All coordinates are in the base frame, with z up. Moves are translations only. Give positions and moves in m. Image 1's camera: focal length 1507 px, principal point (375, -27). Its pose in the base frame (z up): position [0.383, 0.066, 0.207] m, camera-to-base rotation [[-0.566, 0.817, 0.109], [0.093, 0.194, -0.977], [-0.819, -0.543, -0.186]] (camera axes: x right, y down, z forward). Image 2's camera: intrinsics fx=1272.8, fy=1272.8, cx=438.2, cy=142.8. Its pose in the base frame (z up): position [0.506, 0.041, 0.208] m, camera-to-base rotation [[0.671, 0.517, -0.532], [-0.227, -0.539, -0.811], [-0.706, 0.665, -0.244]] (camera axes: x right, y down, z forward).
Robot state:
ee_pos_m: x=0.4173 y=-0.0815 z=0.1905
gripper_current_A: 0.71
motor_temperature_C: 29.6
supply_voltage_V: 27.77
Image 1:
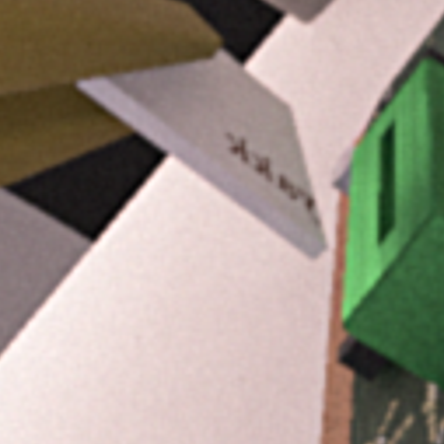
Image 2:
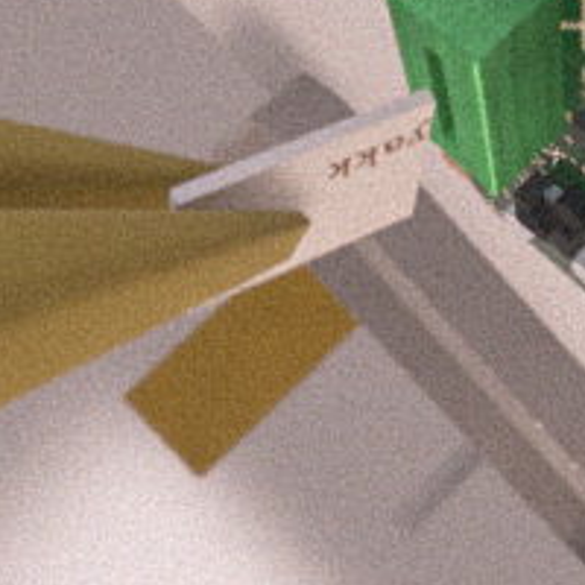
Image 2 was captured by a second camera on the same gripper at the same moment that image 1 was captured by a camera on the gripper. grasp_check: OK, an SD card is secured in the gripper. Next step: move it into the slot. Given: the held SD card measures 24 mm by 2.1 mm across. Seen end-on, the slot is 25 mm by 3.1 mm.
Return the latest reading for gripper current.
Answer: 0.71 A
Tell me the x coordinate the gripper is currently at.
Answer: 0.4173 m
